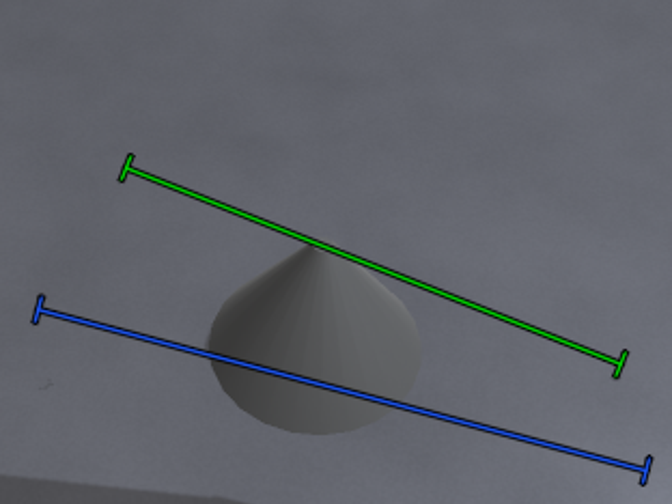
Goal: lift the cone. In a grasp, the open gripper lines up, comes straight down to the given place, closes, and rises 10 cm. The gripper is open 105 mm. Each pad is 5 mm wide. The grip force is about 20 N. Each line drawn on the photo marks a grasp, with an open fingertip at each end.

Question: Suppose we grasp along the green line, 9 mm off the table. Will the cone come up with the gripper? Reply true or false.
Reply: false
